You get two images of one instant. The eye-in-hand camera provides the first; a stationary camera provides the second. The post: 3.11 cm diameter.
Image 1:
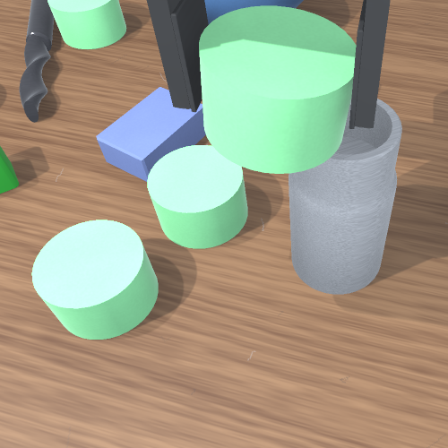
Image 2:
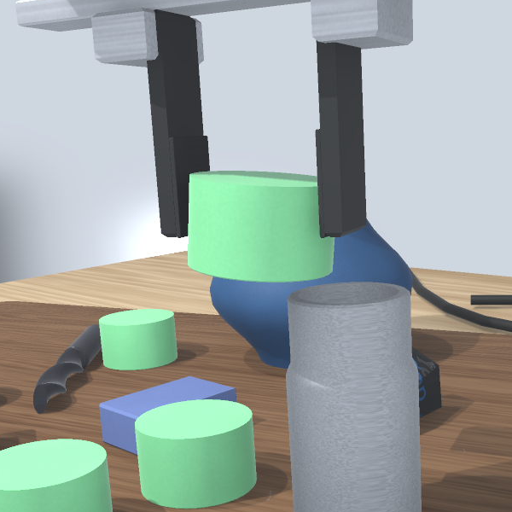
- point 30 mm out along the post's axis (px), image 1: (354, 22)
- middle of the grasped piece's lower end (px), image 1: (274, 124)
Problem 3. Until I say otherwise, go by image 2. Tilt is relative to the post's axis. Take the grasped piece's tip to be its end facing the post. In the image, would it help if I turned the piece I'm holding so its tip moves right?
Yes
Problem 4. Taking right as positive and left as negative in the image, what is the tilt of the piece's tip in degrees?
-6.1°
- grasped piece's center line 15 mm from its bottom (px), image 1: (278, 73)
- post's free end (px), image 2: (348, 292)
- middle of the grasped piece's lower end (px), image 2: (260, 266)
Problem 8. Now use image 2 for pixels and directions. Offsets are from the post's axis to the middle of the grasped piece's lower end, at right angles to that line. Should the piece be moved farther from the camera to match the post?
Yes
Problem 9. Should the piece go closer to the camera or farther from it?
Farther
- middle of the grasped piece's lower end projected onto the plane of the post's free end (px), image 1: (276, 150)
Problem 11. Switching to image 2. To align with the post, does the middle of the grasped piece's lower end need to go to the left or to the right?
right
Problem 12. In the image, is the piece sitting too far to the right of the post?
No
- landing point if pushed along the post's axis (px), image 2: (262, 302)
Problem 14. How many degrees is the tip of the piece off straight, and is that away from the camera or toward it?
2.1°, away from the camera
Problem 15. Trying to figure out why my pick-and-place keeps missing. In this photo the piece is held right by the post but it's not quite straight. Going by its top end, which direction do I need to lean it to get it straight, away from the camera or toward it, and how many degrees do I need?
Away from the camera, 2.1°
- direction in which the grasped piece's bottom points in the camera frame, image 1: [-0.11, 0.60, 0.80]
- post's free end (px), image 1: (346, 123)
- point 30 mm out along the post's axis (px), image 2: (343, 173)
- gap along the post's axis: 8.9 mm
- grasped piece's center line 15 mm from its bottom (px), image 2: (262, 205)
